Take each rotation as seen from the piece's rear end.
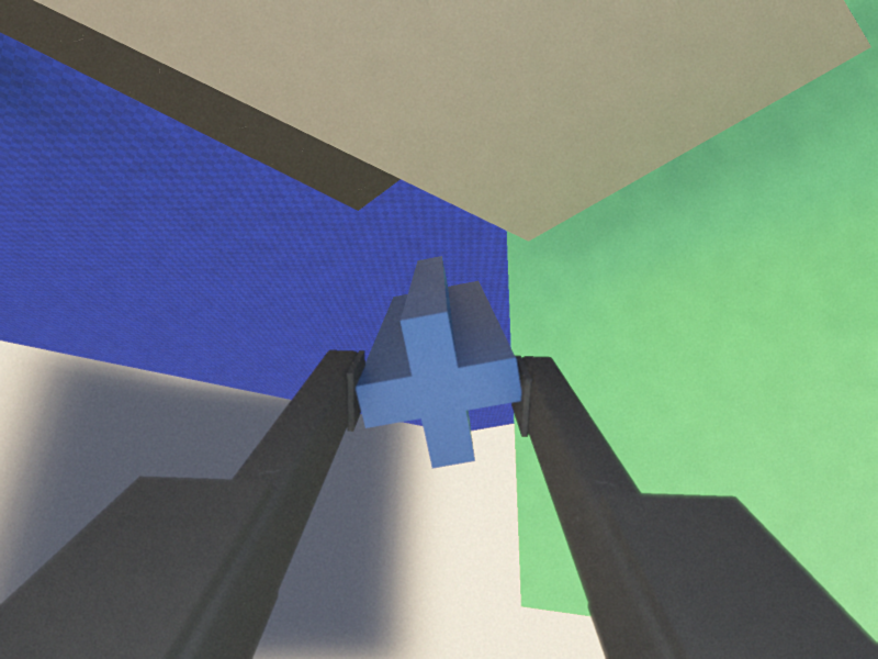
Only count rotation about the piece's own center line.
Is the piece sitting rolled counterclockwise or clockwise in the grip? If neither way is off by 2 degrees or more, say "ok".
Counterclockwise
